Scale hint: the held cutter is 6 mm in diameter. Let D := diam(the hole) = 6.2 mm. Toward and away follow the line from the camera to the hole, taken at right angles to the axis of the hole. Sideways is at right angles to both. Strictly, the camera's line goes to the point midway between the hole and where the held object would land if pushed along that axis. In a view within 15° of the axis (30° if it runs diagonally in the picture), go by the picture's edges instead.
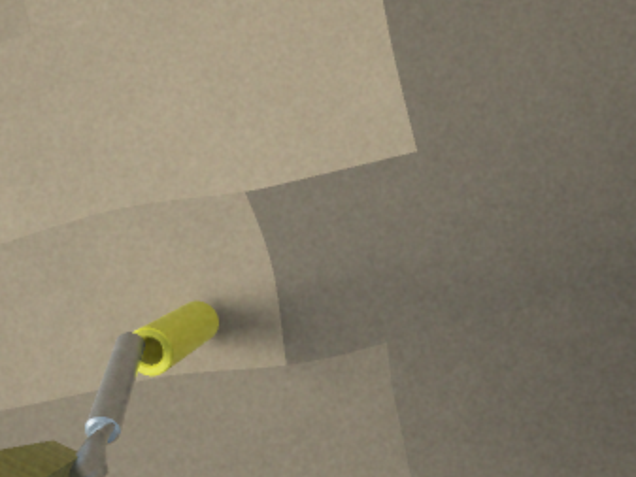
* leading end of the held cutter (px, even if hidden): (130, 343)
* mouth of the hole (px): (148, 352)
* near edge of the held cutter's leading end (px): (139, 337)
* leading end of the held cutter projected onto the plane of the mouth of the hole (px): (135, 340)
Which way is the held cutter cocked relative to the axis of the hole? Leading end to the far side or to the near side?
far side
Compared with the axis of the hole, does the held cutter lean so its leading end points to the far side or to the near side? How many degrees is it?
5.0° to the far side
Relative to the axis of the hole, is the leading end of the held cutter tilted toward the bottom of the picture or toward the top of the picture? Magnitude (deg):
20.1° up
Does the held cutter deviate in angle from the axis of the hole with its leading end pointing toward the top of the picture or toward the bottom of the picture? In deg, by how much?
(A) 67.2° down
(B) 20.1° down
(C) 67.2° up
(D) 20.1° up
D
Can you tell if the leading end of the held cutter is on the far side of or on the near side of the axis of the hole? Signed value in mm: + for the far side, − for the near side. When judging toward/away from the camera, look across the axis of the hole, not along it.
1.2
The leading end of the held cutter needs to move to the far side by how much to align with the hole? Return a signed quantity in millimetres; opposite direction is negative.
-1.2
